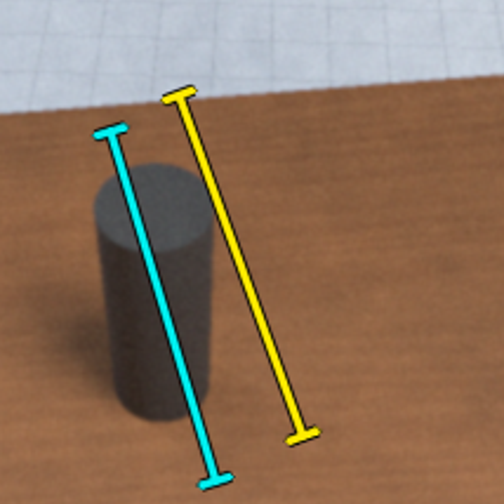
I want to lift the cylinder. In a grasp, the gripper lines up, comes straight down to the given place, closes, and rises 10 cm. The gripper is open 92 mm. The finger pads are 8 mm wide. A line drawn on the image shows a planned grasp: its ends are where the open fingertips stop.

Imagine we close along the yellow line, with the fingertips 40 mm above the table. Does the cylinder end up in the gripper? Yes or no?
No
